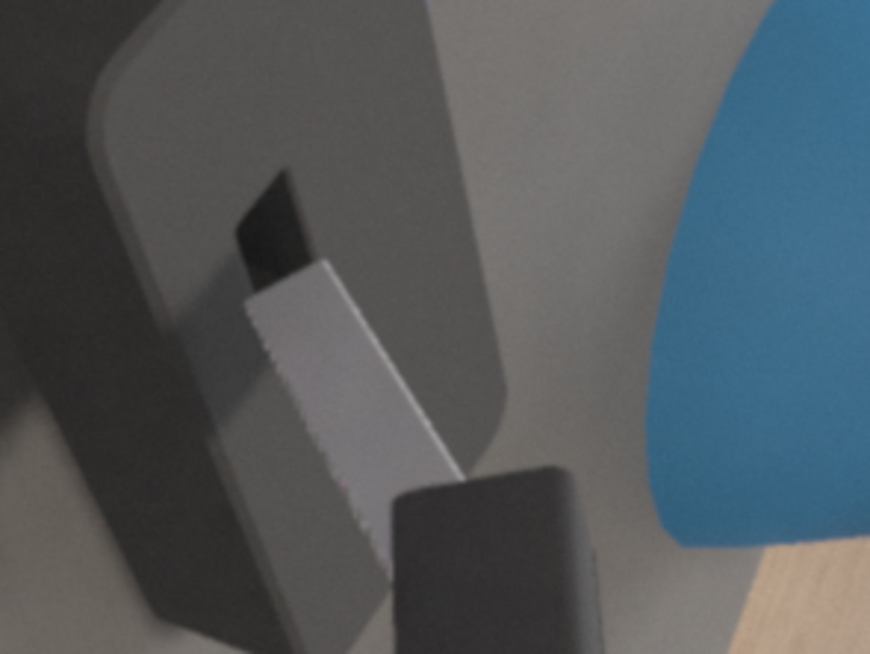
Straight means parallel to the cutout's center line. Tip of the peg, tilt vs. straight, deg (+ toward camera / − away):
-31°
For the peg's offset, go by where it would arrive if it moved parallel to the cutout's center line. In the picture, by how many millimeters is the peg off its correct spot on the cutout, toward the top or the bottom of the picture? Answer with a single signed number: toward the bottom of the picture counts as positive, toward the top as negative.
+6.0 mm
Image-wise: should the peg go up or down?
Up
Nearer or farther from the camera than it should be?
nearer
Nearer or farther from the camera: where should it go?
farther
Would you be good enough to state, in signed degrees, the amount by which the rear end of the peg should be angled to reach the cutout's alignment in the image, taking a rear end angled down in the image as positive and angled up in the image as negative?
-24°
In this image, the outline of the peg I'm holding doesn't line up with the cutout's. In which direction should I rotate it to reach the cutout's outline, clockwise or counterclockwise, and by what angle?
Clockwise, 3°.
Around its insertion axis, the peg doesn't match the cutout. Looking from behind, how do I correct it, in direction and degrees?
Clockwise by 3°
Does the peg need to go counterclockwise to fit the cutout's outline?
No
